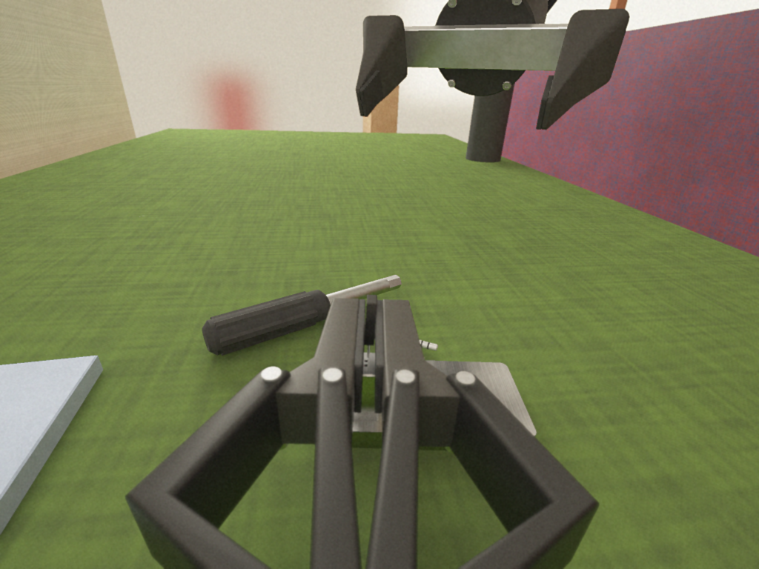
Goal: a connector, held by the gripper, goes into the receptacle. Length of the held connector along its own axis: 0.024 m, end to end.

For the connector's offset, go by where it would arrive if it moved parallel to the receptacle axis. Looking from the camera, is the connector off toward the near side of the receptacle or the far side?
Far side
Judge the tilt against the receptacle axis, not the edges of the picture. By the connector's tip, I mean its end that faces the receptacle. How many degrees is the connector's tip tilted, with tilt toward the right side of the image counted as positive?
-2°
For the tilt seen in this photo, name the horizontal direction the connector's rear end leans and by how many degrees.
Right, 2°
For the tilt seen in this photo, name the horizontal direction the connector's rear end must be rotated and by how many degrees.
Left, 2°
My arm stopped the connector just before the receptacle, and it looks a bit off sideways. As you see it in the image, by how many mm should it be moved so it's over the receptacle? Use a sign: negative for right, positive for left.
+1 mm
